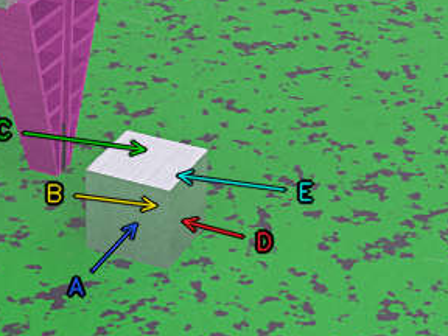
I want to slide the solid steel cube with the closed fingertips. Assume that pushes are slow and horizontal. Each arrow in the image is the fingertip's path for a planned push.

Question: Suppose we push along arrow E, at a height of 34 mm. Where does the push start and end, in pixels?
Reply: From (284, 189) to (179, 175)

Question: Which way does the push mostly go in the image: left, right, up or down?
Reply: left

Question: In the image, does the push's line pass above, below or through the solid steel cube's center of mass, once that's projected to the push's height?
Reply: Through it

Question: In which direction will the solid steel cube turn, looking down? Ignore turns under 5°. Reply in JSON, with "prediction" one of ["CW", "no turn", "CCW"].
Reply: {"prediction": "no turn"}
